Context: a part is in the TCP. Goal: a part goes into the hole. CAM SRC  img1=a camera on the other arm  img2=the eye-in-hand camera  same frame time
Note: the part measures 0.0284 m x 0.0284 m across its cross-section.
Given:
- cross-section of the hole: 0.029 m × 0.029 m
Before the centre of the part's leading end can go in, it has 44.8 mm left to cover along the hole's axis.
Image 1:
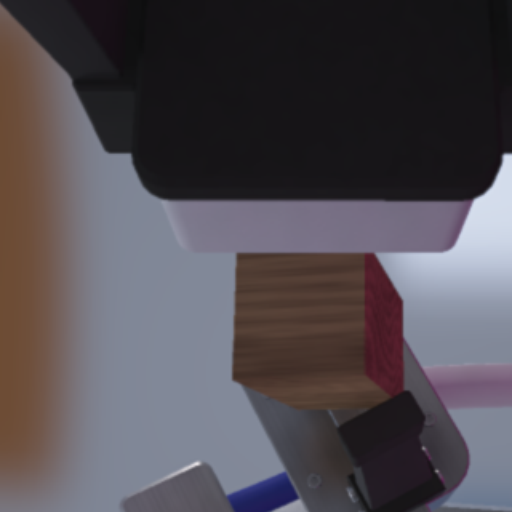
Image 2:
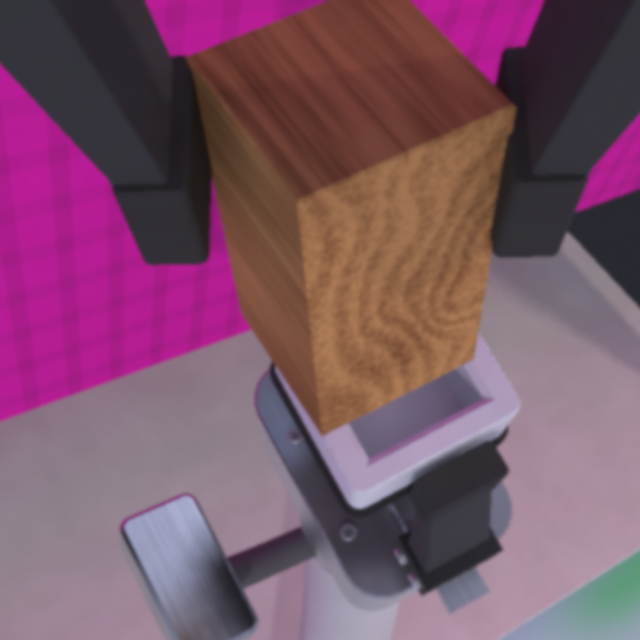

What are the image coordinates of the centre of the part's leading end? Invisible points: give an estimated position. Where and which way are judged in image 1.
(298, 309)
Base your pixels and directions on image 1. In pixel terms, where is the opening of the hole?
(317, 128)
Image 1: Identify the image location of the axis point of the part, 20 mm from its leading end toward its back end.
(322, 331)
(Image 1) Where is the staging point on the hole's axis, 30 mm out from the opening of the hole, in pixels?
(317, 215)
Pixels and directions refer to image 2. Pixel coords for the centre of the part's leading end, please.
(355, 337)
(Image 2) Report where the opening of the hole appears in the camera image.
(394, 370)
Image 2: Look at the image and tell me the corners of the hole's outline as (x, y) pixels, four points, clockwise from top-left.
(305, 345), (419, 287), (484, 396), (369, 457)
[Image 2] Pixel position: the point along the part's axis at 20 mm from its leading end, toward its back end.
(352, 254)
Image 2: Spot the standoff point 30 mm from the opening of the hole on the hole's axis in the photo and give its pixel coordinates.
(407, 316)
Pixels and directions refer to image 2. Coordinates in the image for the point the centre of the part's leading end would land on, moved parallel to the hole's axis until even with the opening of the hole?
(347, 414)
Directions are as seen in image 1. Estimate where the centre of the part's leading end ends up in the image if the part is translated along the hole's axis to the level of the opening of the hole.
(291, 210)
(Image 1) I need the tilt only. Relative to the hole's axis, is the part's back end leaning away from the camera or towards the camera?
Away
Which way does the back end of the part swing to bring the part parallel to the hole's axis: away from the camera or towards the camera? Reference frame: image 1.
Towards
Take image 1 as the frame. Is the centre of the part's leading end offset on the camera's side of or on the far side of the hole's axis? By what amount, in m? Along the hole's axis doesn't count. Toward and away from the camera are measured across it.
0.014 m to the camera's side
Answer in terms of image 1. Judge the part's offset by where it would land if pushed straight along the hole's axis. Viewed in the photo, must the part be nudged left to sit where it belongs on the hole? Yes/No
No
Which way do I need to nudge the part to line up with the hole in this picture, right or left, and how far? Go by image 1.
Right, 4 mm
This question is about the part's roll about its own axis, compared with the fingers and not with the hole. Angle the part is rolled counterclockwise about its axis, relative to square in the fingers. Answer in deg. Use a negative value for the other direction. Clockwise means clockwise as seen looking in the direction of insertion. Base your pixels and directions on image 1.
+29
